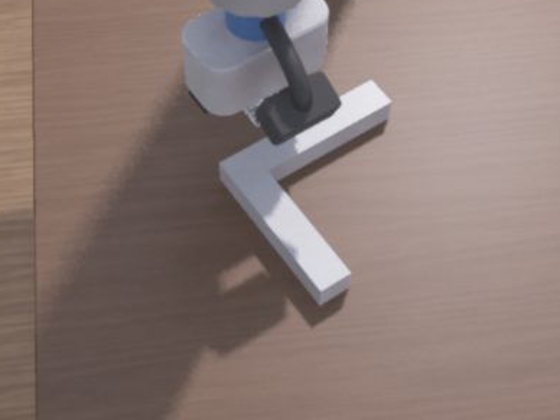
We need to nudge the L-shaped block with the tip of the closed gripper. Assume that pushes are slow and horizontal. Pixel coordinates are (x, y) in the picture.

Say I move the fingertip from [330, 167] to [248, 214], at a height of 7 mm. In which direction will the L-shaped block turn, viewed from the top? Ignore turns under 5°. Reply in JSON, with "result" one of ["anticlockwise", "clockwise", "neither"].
{"result": "neither"}
